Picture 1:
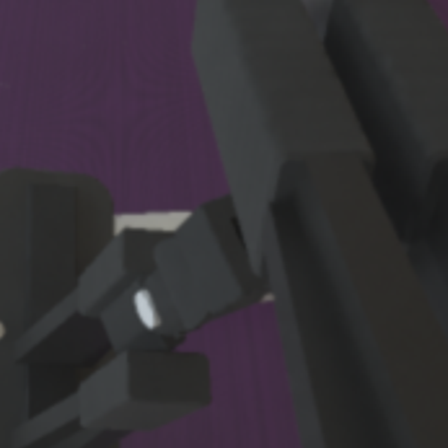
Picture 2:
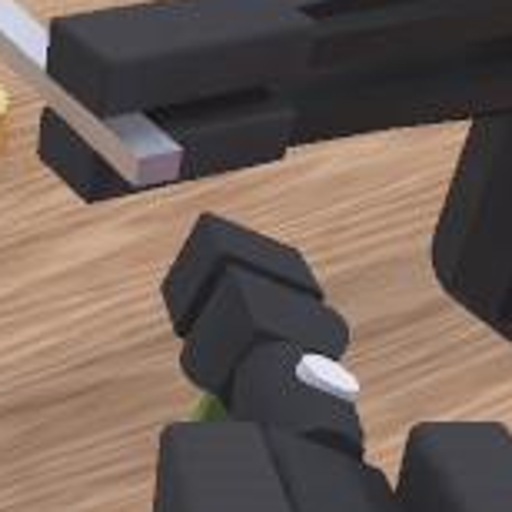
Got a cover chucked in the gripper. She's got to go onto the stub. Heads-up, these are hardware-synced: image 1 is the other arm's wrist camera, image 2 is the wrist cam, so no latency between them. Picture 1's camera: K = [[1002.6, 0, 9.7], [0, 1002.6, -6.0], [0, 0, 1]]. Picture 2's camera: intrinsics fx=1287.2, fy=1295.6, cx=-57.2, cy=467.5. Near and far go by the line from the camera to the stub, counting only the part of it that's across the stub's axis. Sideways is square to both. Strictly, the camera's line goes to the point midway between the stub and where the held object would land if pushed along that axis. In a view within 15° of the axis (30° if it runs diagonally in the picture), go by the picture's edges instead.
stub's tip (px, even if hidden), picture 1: (274,135)
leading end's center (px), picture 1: (254,236)
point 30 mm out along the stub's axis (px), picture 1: (241,295)
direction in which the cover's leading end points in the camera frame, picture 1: [0.17, -0.50, -0.85]
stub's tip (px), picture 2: (158,168)
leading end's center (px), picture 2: (229,270)
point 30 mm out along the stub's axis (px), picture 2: (296,294)
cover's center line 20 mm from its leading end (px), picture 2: (264,350)
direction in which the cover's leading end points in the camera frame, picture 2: [0.00, -0.54, 0.84]
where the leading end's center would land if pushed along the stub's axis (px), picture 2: (135,181)
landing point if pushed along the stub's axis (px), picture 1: (278,117)
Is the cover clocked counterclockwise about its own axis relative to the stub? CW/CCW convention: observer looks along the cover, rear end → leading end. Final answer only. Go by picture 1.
no
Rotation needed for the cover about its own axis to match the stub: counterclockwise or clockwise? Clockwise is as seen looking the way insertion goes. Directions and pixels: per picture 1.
counterclockwise
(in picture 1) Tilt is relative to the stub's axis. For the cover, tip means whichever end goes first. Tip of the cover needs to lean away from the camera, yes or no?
Yes
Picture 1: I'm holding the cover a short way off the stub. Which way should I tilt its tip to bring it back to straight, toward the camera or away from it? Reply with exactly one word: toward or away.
away
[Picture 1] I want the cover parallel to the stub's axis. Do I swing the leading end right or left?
left
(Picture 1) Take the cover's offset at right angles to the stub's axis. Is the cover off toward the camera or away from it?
away
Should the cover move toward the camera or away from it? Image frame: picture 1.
toward
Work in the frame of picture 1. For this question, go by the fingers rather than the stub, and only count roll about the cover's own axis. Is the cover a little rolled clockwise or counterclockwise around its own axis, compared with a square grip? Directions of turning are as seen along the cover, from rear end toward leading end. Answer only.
clockwise
